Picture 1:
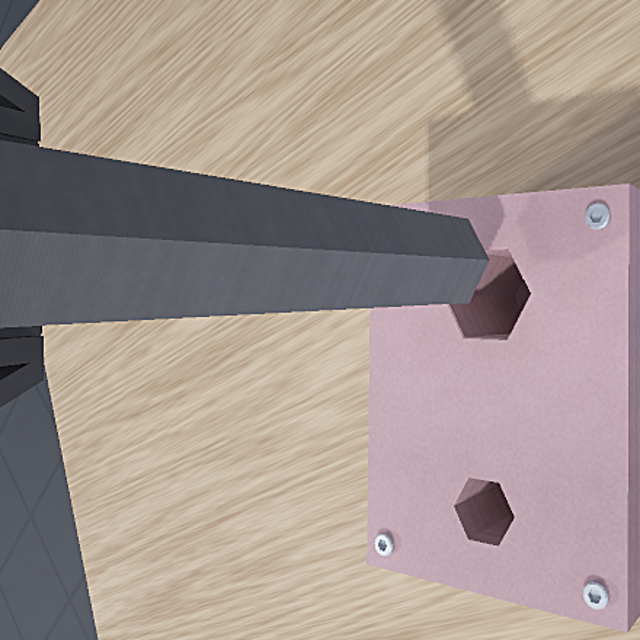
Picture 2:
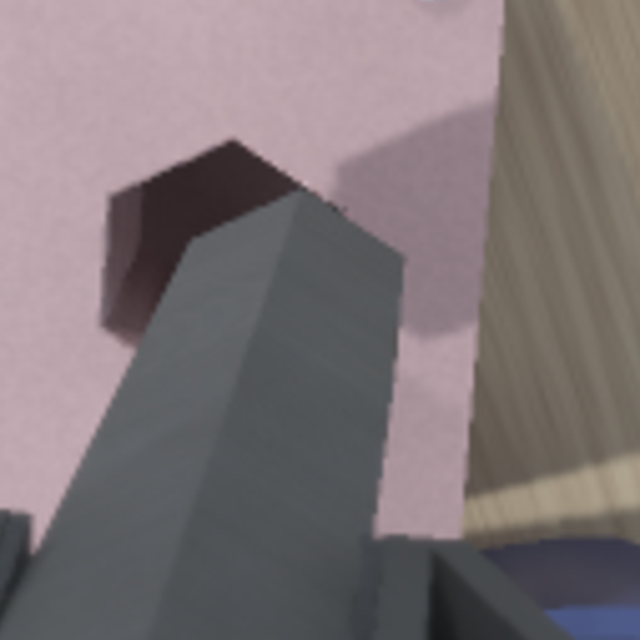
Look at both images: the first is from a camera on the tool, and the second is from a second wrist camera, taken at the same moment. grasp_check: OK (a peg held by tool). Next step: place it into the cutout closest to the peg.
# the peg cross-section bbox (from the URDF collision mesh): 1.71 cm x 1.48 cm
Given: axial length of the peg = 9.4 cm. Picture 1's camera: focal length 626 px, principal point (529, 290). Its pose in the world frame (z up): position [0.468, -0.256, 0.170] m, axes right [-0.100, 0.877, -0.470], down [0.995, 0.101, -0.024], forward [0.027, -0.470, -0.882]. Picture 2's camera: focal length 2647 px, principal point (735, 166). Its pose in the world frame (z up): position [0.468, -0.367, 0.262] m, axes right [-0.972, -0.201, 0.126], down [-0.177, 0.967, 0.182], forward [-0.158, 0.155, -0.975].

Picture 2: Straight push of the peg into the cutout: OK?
No. Tilt the peg's back end 2.1° right, pivoting on its tip. Move the peg 6 mm left. Then push it straight in.
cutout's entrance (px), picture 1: (485, 293)
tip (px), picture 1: (448, 261)
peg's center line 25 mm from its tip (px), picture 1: (349, 256)
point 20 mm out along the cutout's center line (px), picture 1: (421, 291)
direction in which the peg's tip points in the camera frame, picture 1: [0.46, -0.01, 0.89]
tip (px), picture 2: (294, 307)
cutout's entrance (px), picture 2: (224, 270)
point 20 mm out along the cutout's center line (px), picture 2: (205, 336)
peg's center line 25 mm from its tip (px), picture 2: (264, 408)
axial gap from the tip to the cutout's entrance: 12 mm
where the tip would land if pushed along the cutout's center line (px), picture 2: (300, 270)
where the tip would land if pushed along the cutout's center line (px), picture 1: (483, 265)
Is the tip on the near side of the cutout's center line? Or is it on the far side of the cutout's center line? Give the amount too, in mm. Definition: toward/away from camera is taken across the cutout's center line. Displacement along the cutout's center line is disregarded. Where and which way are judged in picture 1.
1 mm to the far side
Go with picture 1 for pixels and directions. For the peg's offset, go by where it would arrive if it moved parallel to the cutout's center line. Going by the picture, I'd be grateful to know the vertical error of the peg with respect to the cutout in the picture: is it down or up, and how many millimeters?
Up, 6 mm
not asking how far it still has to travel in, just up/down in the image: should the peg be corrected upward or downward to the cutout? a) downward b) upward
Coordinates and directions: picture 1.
a
